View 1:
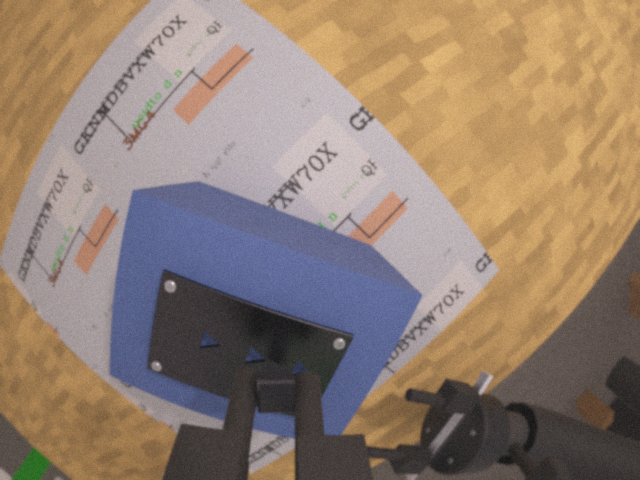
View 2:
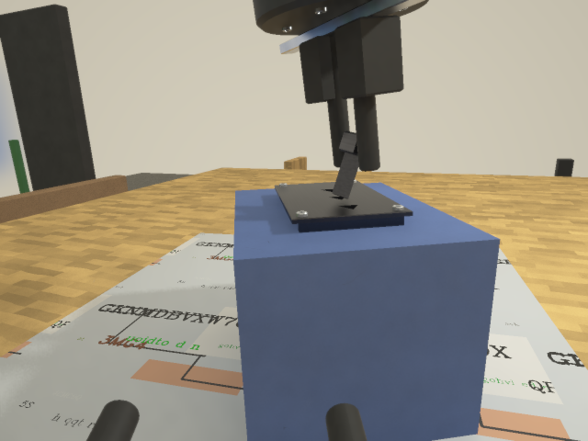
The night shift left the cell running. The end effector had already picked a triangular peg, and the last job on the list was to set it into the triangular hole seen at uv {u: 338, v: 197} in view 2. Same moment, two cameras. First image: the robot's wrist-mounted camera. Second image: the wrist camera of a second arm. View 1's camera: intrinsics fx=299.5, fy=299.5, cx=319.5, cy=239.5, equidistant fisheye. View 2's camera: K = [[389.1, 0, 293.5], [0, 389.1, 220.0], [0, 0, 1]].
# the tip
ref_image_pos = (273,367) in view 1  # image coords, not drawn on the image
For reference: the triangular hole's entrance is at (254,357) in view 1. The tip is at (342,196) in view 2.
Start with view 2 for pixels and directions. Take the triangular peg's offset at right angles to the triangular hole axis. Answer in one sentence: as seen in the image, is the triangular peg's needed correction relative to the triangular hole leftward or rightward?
Its needed correction is leftward.

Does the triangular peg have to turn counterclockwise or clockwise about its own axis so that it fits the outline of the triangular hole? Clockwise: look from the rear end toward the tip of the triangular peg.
Clockwise

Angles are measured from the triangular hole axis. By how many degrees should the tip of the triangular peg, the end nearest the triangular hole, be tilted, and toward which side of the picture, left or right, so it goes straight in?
17° to the right

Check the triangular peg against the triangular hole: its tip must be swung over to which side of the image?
Right

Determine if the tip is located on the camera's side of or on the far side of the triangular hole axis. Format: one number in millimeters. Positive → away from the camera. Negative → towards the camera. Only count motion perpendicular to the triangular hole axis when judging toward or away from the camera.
-10

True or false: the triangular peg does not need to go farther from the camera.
False

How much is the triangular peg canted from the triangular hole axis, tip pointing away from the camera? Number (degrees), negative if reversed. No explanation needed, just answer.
-6

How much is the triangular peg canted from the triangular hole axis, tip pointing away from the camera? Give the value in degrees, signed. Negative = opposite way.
-6

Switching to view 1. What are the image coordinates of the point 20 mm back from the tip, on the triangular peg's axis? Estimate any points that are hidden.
(274,383)

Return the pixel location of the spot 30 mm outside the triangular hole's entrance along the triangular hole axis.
(246,400)

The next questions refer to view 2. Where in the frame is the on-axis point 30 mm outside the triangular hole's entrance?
(338,144)

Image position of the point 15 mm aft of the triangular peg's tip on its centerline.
(350,170)

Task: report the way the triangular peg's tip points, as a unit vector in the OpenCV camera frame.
[-0.28, 0.94, 0.20]

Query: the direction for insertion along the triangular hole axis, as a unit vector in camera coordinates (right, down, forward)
[0.03, 0.96, 0.27]

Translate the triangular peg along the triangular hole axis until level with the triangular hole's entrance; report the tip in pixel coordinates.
(342,201)

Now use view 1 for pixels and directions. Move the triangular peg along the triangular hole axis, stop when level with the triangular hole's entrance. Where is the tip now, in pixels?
(273,364)

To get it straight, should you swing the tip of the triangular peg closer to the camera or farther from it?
closer

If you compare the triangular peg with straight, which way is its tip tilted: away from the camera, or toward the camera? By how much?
Away from the camera, 18 degrees
